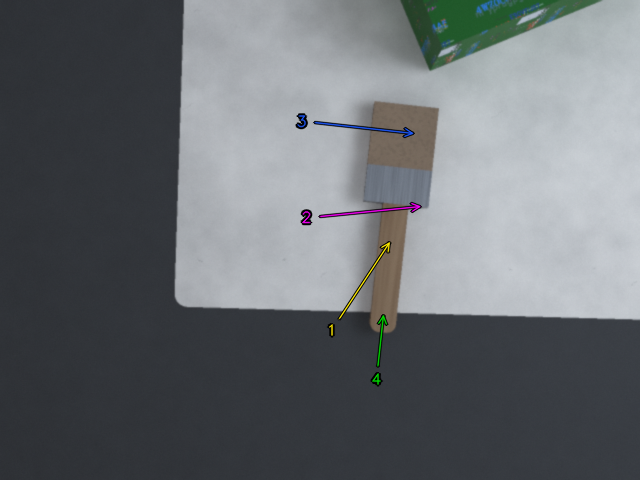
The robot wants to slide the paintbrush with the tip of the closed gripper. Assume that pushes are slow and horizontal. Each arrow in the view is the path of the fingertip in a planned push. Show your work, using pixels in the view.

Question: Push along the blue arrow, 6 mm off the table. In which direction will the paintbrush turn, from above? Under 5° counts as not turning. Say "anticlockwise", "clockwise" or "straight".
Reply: Center of mass: [396, 197]
Path: [314, 122] to [412, 133]
Looking along the push, its line passes 47 mm left of the center of mass.
Pushing on the left turns it clockwise.
Answer: clockwise
